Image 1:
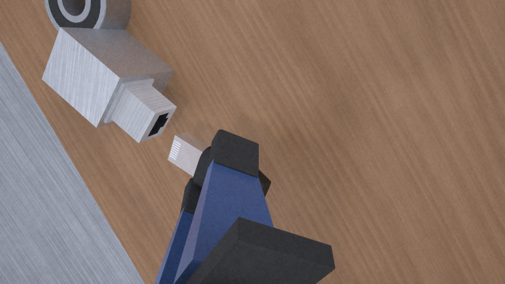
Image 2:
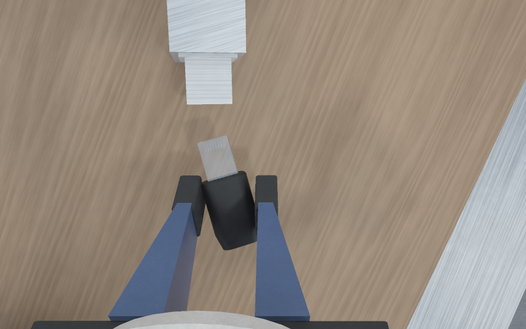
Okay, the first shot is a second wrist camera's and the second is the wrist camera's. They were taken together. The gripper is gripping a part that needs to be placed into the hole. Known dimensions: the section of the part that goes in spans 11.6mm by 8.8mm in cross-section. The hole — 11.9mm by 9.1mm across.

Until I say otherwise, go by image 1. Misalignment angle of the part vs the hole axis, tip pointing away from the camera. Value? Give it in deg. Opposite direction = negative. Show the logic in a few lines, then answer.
If it were straight, the part would be seen about 74° from end-on
It's seen about 61° from end-on
Its rear end leans 74 - 61 = 13° nearer to the camera, so its tip points further from the camera
=> 13
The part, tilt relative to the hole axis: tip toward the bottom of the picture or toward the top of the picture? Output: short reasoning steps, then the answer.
Tip at (176, 145)
10 mm back along its center line: (195, 157)
If it were straight, that would be at (194, 161)
The difference has a component of 3.3 px toward the top of the picture
At about 2.52 px/mm, that's 3.3 / 2.52 = 1.3 mm
Its rear end leans asin(1.3 / 10) = 7° that way, so its tip points toward the bottom of the picture
=> down
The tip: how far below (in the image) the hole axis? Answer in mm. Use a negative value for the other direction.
1.7
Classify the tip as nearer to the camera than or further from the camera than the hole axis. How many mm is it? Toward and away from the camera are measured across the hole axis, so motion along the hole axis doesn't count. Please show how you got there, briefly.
Image 1: tip at (176, 145), hole at (158, 124)
Image 2: tip at (212, 138), hole at (208, 103)
Let g be the gap along the axis, d the offset away from image 1's camera, and s the offset downward in image 1
s ≈ 1.7 mm
In image 1 it looks 10.8 mm out along the axis: 0.94 g + 0.35 d = 10.8
In image 2 it looks 0.7 mm across the axis (right is positive): -0.58 d - 0.81 s = 0.7
Solving: g = 12.8 mm, d = -3.6 mm
=> 3.6 mm nearer
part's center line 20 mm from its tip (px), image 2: (226, 189)
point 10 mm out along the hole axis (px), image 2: (209, 130)
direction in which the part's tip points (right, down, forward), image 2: [-0.26, -0.96, -0.11]
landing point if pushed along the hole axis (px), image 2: (210, 103)
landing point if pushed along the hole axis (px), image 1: (153, 125)
